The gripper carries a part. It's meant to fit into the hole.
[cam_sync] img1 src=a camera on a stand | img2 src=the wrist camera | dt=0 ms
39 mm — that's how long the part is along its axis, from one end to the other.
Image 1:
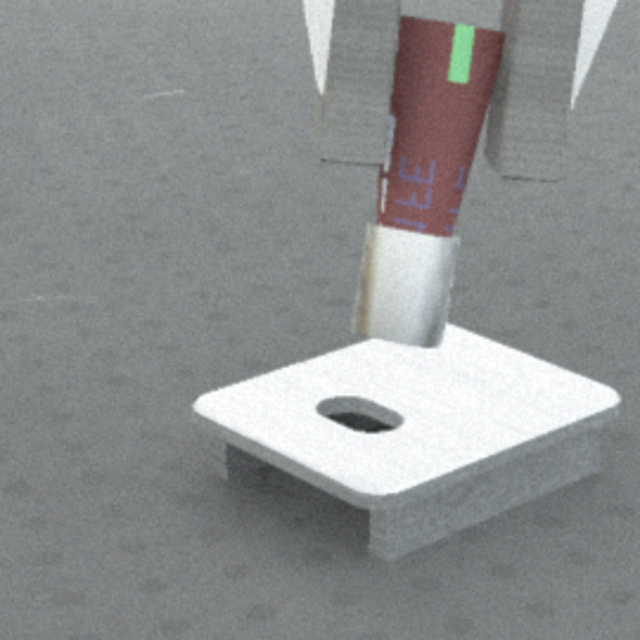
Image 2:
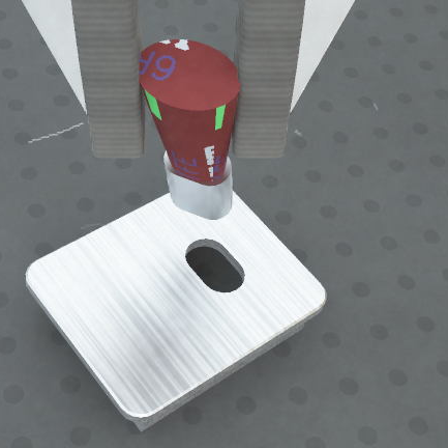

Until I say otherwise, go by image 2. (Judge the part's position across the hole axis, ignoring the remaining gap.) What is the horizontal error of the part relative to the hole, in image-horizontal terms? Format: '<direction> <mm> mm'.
left 4.9 mm

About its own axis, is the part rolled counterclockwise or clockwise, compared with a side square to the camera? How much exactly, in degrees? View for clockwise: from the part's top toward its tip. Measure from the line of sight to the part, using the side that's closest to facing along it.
clockwise, 29°

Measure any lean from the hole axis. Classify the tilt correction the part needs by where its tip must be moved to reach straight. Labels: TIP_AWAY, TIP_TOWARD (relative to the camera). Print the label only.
TIP_TOWARD

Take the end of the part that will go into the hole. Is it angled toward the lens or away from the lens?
Away from the lens

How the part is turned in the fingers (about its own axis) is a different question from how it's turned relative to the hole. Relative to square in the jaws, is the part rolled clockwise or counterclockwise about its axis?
clockwise

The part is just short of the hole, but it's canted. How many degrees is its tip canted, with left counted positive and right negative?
-7°

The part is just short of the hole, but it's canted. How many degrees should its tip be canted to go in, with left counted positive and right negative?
+7°

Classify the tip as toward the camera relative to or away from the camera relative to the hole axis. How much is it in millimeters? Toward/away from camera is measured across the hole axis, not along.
away, 4.8 mm

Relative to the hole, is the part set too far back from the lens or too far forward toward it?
Too far back from the lens, 4.8 mm.

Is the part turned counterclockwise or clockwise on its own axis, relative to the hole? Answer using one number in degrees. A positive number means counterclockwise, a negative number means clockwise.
29

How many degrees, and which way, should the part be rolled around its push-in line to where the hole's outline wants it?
29° clockwise.

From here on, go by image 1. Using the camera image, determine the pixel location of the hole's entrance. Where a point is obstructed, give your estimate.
(359, 414)

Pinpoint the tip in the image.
(396, 339)

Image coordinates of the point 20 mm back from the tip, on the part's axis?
(421, 181)

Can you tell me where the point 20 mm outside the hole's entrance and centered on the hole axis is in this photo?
(360, 268)

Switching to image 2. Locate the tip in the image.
(201, 199)

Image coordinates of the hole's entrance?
(214, 265)

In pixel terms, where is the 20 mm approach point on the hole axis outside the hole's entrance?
(230, 198)

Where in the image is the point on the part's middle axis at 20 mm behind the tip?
(195, 144)

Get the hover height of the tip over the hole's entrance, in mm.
12.5 mm

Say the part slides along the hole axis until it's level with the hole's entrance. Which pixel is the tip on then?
(194, 240)

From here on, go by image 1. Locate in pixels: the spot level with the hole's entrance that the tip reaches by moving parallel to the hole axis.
(394, 430)

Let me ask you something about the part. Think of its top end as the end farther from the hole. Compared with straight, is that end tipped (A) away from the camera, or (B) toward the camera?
A

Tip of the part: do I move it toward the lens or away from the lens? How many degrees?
Away from the lens, 15°

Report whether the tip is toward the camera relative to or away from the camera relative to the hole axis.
toward

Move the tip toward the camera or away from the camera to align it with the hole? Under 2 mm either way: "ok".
away
